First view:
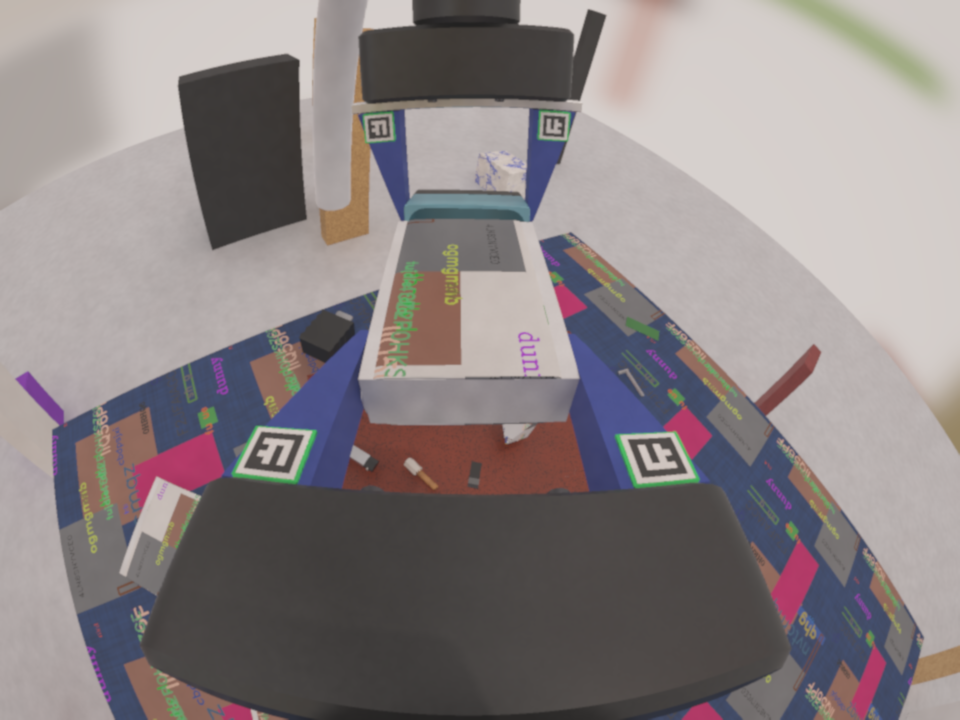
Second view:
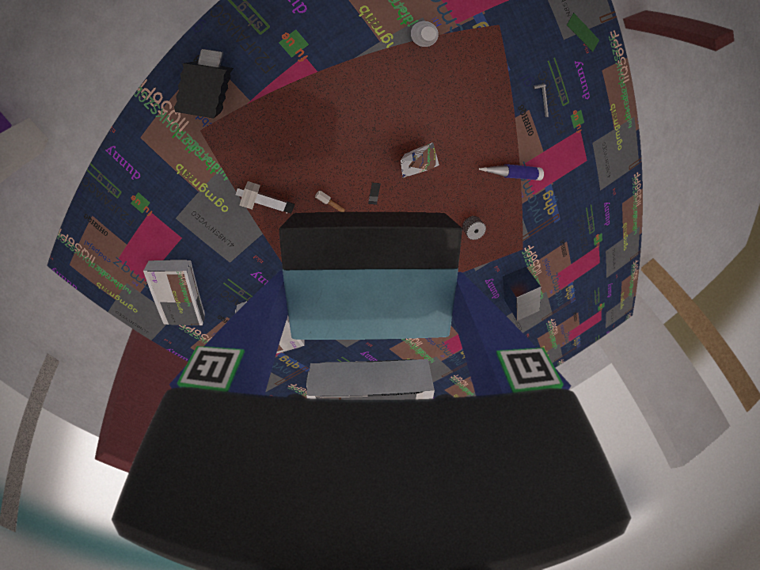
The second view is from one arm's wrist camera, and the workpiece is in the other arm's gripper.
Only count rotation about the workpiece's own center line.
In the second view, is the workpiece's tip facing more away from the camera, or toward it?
Toward
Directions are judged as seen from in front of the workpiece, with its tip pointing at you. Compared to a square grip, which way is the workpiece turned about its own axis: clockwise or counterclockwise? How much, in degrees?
0°
